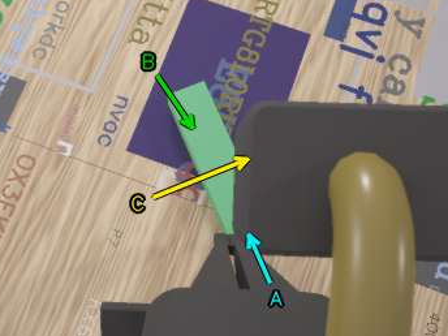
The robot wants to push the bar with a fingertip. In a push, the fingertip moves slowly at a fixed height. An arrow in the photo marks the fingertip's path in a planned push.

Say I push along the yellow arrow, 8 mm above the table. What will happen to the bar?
It slides, and turns counterclockwise by about 40° (seen from above).
